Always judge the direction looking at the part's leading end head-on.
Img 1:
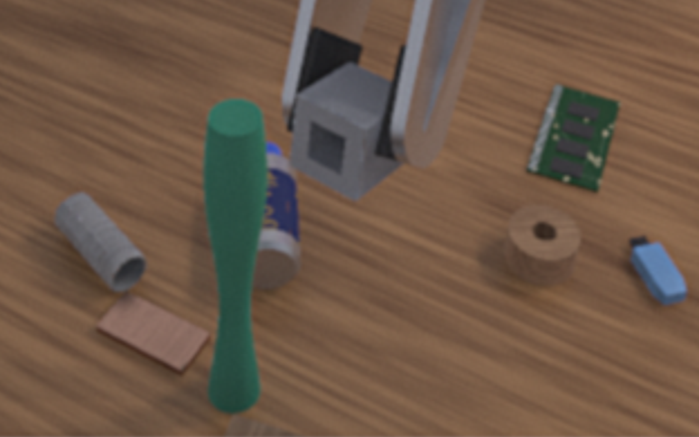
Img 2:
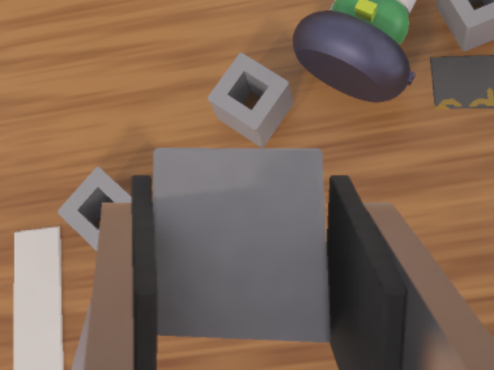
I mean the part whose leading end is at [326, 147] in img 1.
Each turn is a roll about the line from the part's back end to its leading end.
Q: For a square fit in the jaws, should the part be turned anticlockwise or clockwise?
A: Anticlockwise
